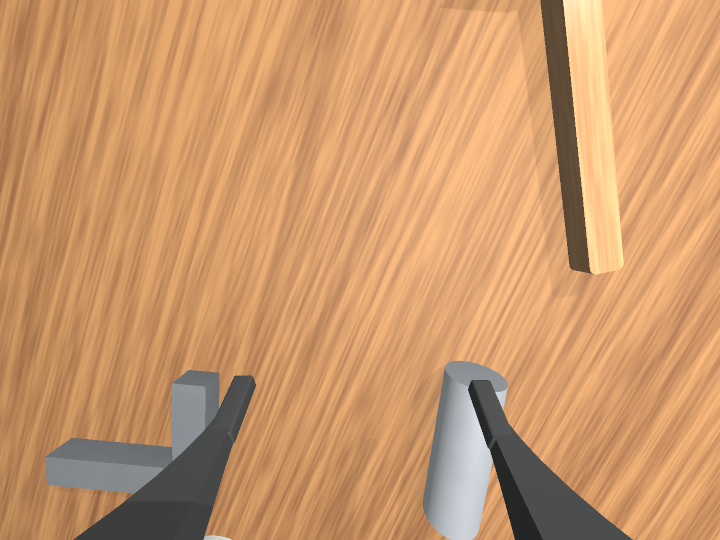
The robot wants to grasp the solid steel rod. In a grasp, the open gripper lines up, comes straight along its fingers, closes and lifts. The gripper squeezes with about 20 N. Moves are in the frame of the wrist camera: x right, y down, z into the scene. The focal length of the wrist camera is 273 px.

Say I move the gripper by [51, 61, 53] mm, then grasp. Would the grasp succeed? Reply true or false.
true

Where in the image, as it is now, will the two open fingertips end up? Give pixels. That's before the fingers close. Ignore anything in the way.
[367, 441] and [516, 444]

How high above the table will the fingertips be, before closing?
17 mm
